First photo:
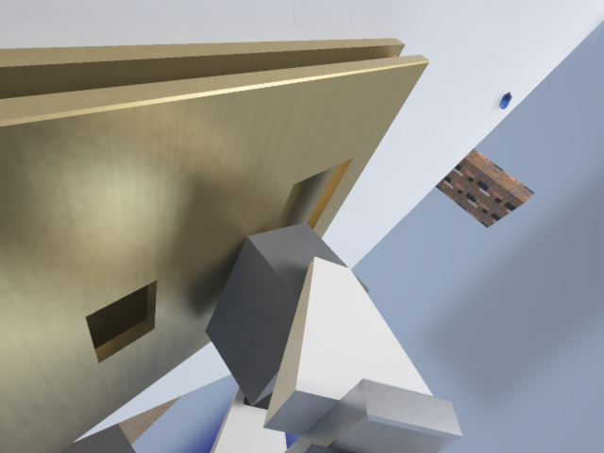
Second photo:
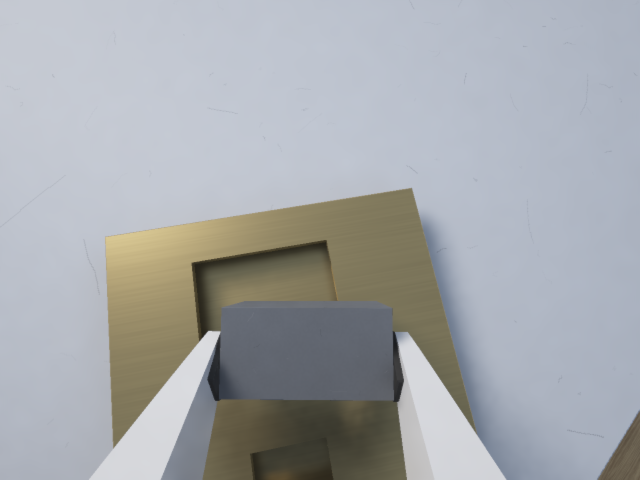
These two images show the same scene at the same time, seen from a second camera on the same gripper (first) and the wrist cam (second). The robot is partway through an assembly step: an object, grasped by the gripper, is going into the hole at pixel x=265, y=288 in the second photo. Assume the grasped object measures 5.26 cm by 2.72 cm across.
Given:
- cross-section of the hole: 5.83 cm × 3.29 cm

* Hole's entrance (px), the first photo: (298, 225)
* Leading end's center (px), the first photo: (253, 278)
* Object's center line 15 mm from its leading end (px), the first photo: (276, 308)
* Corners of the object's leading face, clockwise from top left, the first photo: (247, 236), (306, 222), (258, 307), (205, 330)
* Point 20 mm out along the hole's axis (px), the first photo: (334, 260)
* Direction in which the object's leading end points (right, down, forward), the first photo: [-0.61, -0.66, 0.43]
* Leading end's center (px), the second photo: (310, 335)
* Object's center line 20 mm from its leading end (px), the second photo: (308, 345)
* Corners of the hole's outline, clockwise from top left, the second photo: (191, 262), (326, 239), (341, 315), (199, 342)
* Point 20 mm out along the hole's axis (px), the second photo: (259, 282)
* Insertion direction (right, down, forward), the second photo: [-0.04, 0.25, 0.97]
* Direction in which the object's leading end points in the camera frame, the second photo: [0.02, 0.11, 0.99]
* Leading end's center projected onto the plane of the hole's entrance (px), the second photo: (310, 335)
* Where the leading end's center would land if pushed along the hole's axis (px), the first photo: (247, 272)

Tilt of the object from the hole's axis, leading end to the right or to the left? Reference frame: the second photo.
Right

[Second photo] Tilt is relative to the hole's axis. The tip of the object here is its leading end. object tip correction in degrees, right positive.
-3

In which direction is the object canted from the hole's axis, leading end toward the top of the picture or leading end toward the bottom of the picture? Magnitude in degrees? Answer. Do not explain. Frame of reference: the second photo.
8° up

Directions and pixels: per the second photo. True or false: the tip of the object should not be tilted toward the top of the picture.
True

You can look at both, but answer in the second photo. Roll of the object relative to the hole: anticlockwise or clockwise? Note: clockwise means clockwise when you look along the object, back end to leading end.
Clockwise

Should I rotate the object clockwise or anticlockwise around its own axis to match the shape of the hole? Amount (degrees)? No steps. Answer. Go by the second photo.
10° anticlockwise

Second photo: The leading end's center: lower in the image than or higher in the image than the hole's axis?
Lower

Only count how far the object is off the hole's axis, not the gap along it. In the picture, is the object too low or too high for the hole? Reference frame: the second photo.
It's too low in the picture.

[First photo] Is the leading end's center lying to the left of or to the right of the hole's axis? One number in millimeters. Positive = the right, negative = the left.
-27

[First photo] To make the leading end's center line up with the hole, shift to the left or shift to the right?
Right
